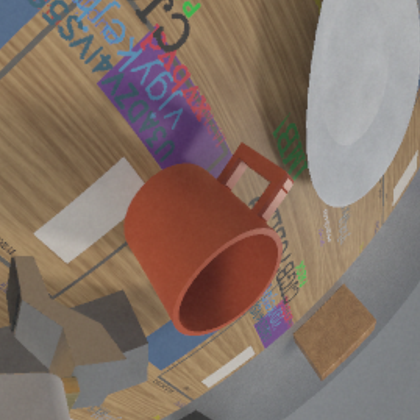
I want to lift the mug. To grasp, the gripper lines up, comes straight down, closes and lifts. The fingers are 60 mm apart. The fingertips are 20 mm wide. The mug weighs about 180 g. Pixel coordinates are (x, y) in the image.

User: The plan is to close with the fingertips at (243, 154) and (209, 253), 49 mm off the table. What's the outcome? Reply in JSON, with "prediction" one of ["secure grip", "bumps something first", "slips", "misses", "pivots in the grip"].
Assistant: {"prediction": "secure grip"}
